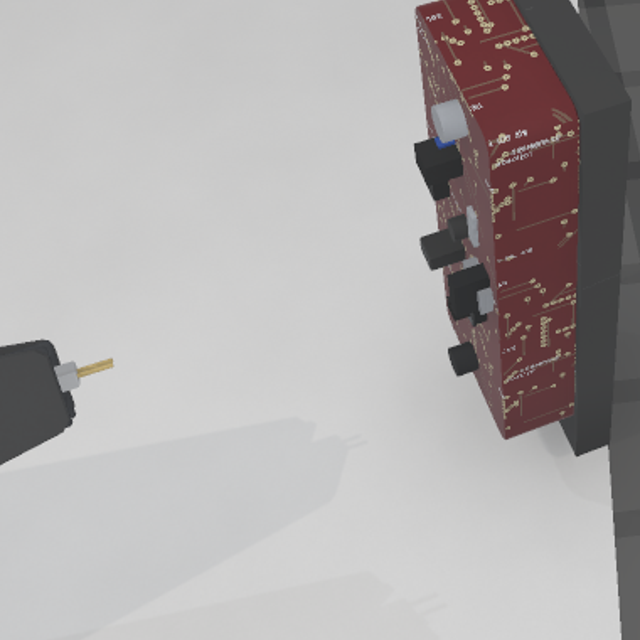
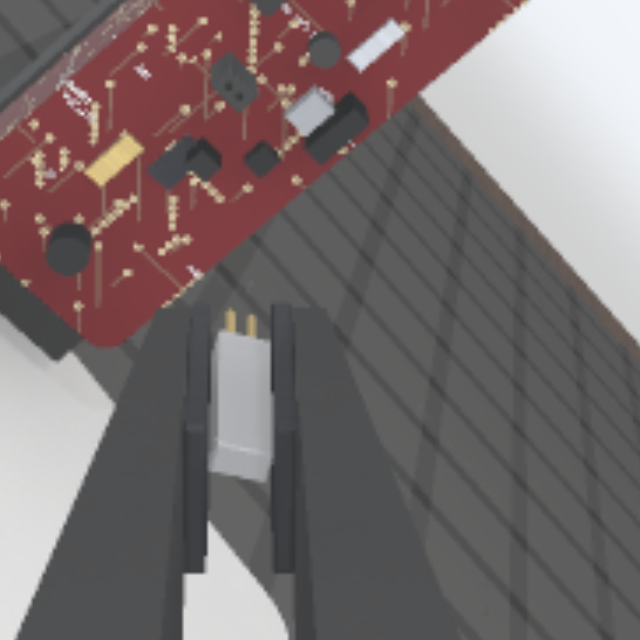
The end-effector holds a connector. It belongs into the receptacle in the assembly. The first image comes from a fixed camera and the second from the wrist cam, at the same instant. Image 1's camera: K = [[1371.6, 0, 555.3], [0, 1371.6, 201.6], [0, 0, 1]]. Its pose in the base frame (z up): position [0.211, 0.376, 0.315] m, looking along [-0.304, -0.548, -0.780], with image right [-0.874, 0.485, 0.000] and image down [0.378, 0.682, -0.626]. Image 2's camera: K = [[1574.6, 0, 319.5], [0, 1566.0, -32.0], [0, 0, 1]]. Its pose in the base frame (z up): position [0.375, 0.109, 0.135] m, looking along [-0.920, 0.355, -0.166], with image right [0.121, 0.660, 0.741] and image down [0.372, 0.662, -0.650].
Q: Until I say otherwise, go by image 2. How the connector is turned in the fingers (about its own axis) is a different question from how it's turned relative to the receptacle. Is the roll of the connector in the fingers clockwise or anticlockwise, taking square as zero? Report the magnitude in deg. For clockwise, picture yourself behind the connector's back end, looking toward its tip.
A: Can't tell exactly from this view: probably between 46 degrees clockwise and 9 degrees clockwise. I'd look again from closer, or from another side.
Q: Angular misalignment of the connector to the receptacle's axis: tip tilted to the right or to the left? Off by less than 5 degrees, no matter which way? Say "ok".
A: ok
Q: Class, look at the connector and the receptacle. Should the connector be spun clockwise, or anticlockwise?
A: clockwise
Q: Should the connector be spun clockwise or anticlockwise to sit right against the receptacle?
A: clockwise
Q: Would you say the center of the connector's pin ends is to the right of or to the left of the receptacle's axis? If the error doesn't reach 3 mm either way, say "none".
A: none
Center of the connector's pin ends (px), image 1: (112, 362)
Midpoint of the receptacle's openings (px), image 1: (424, 254)
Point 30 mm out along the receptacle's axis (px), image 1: (294, 297)
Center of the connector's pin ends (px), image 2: (240, 316)
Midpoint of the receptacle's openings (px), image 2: (234, 91)
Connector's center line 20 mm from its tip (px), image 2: (241, 408)
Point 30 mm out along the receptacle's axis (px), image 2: (233, 169)
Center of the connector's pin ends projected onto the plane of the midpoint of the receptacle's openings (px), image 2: (240, 96)
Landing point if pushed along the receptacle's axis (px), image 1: (426, 258)
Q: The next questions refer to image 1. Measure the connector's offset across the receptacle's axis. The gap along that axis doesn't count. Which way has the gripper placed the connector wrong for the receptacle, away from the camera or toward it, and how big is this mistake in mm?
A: Toward the camera, 0.9 mm.
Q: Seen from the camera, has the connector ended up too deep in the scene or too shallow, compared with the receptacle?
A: Too shallow
